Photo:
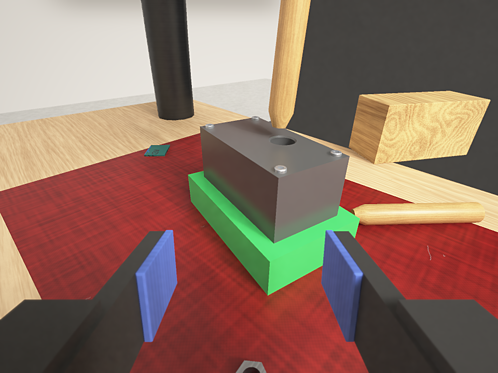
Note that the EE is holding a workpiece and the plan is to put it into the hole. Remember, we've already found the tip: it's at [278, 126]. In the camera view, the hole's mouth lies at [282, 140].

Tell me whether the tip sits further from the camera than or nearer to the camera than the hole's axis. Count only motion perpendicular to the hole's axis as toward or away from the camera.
Further

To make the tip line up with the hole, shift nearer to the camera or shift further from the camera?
Nearer

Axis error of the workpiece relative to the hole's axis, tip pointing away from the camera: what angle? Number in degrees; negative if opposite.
-6

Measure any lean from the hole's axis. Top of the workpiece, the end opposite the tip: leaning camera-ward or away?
Away

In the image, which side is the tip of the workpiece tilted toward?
Left

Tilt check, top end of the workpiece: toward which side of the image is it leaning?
Right
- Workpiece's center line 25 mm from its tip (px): [284, 86]
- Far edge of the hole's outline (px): [282, 136]
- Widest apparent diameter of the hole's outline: 25 px
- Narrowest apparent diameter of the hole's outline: 9 px
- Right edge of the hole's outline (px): [295, 140]
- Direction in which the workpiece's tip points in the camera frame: [-0.09, 0.90, 0.42]
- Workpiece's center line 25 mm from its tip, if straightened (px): [281, 86]
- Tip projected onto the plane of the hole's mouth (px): [278, 137]
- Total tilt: 7°
